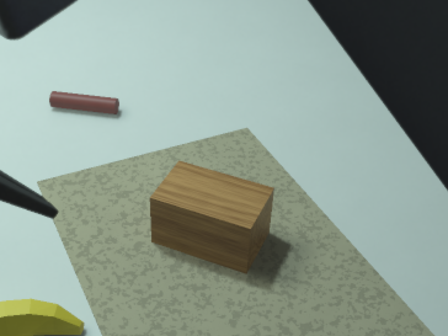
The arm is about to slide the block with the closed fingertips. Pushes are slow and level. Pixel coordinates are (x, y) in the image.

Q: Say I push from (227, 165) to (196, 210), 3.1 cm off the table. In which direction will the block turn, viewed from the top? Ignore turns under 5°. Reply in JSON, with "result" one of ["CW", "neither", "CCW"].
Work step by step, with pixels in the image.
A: In the image, it goes mostly down.
The center of mass is at (211, 215). Projected to the push's height, it's at (211, 209).
The push's line passes left of the center of mass.
Pushing down, left of the center of mass, turns it counterclockwise.
Answer: {"result": "CCW"}
